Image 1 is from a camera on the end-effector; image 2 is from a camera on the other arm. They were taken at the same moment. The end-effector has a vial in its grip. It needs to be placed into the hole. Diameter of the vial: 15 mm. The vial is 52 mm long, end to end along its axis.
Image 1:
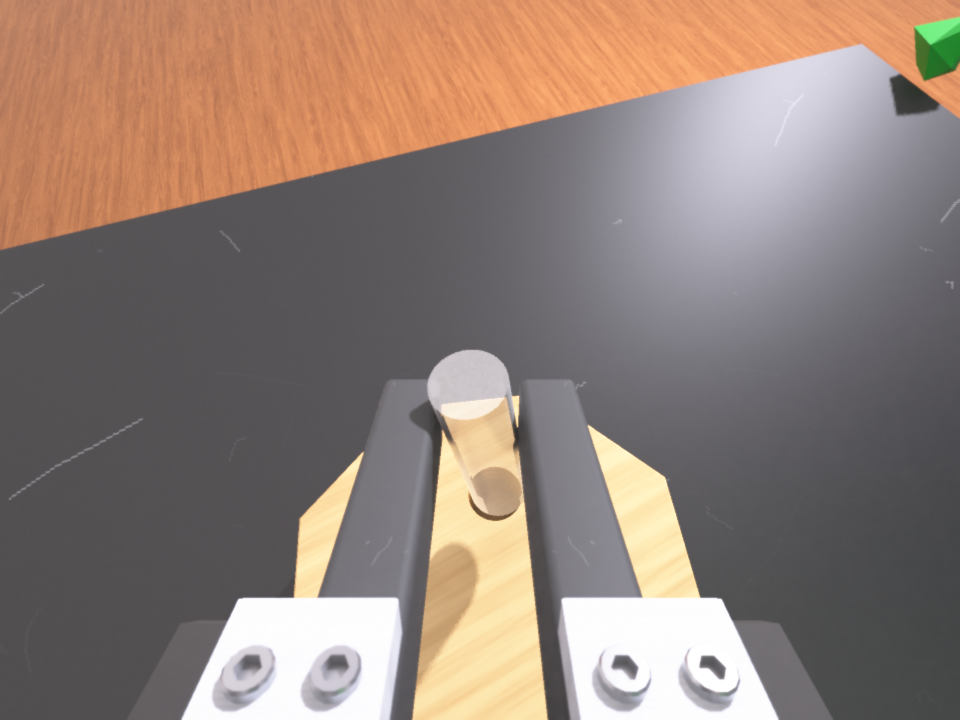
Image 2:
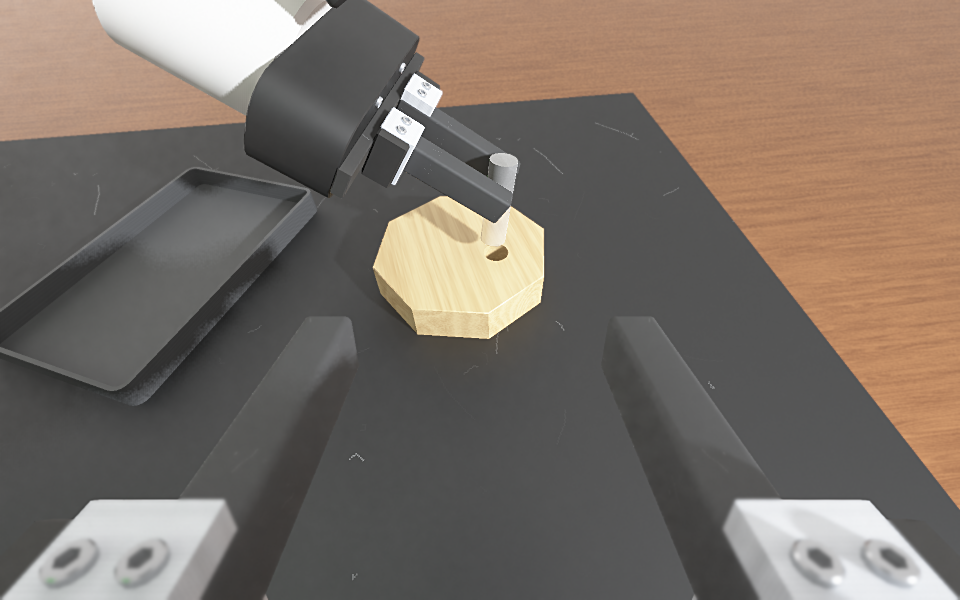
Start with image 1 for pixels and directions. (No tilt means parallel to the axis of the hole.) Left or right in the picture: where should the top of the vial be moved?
Right
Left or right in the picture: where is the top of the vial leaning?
Left
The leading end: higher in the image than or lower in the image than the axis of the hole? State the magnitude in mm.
lower, 2 mm
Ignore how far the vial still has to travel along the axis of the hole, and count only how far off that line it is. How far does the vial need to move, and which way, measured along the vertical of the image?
2 mm toward the top
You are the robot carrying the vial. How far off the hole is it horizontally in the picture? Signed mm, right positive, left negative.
+1 mm
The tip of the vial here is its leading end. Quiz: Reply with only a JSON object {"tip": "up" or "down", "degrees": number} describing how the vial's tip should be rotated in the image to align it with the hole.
{"tip": "up", "degrees": 5}
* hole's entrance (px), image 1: [495, 493]
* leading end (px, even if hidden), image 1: [499, 488]
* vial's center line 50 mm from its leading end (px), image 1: [469, 389]
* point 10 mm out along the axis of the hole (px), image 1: [494, 483]
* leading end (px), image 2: [492, 239]
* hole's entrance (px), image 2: [496, 252]
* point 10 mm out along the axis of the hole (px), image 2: [496, 240]
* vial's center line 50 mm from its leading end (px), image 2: [503, 163]
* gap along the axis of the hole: 11 mm
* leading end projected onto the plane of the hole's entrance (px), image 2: [492, 253]
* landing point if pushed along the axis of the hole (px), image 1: [499, 499]
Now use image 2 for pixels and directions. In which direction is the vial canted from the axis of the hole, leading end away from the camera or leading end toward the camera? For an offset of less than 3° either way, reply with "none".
toward
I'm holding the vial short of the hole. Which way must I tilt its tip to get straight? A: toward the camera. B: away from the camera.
B
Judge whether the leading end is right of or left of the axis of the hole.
left
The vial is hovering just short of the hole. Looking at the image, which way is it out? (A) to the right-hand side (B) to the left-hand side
B
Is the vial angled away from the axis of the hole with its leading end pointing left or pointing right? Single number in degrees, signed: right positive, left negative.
-6
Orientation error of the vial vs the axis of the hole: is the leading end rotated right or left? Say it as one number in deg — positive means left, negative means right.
+6
